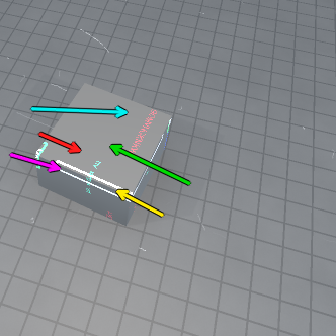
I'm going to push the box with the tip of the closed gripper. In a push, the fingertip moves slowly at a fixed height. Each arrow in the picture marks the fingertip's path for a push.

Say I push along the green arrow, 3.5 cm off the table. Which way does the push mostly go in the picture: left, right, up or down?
left

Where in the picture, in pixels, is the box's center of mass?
(104, 151)

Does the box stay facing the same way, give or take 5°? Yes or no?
Yes
